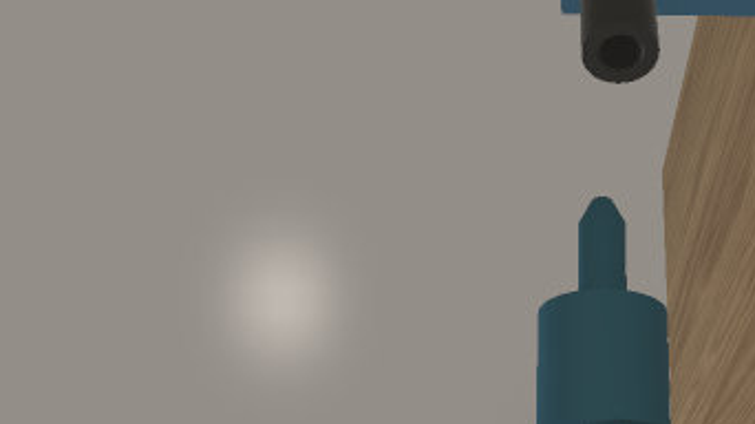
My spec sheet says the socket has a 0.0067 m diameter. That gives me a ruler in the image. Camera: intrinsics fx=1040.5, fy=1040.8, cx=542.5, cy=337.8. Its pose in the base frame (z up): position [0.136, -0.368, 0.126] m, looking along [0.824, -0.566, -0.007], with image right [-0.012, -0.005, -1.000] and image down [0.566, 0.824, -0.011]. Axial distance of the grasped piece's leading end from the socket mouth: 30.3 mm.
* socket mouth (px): [620, 53]
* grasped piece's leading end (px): [601, 201]
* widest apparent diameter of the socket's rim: 44 px
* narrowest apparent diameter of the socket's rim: 34 px
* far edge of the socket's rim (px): [620, 70]
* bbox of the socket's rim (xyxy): [598, 36, 642, 70]
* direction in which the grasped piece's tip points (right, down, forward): [0.01, -0.94, 0.35]
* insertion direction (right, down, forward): [0.01, -0.82, 0.57]
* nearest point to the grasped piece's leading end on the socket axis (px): [628, 200]
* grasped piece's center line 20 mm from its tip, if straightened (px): [606, 319]
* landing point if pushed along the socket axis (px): [596, 54]

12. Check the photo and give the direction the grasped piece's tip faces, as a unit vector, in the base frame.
[-0.24, -0.97, -0.01]

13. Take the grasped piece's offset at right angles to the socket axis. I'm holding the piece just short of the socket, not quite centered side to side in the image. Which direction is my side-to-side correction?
Rightward.

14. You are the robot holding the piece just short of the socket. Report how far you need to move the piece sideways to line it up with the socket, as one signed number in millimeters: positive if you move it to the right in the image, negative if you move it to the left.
+3.7 mm

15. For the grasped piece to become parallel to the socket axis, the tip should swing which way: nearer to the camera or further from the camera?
further

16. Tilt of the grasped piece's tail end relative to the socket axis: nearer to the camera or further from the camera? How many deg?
14 degrees further

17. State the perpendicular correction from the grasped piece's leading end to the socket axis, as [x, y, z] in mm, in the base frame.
[-0.2, 0.0, -3.7]

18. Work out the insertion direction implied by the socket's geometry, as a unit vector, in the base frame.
[0.00, -1.00, 0.00]

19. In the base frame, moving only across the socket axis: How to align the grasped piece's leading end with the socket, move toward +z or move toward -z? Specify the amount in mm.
3.7 mm -z

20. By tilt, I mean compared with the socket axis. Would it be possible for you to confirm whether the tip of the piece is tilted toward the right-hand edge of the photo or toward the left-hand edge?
It is tilted toward the right-hand edge.
